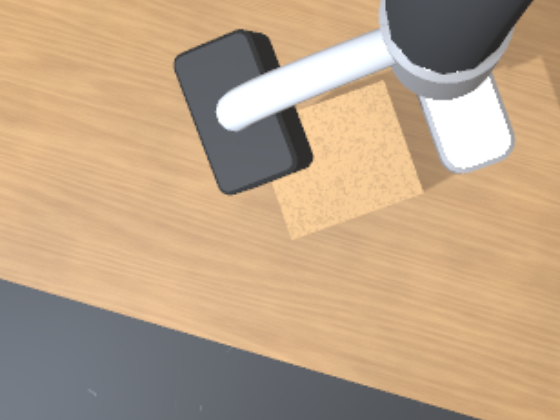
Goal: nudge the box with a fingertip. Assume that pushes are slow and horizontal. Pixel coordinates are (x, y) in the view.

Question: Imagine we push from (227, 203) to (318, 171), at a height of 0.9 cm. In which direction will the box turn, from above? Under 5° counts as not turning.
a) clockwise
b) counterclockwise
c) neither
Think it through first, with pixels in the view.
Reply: In the view, it goes mostly right.
The center of mass is at (342, 161).
The push's line passes through the center of mass.
Pushing right, through the center of mass, slides it with almost no turn.
Answer: c
